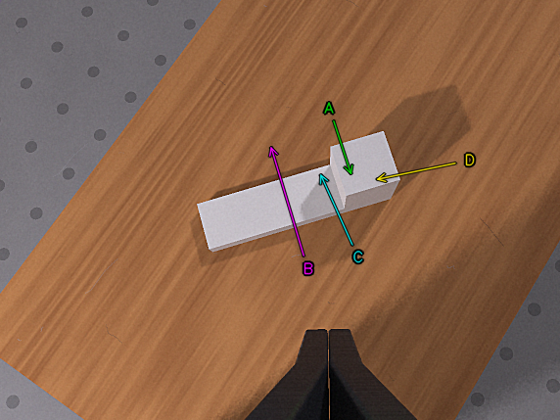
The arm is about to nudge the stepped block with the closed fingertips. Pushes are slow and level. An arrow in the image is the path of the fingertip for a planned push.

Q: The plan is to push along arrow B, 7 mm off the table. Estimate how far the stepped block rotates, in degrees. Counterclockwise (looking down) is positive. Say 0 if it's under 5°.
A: -56
